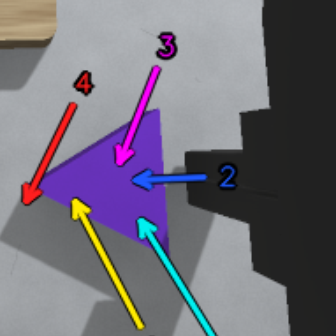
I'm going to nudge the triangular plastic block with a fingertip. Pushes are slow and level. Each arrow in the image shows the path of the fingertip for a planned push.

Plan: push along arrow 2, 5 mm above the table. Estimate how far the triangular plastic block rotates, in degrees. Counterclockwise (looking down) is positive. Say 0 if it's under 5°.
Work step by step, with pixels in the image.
The push goes from [204, 177] to [135, 180].
In the image, it goes mostly left.
The center of mass is at [114, 182].
The push's line passes through the center of mass.
Pushing left, through the center of mass, slides it with almost no turn.
Answer: 0
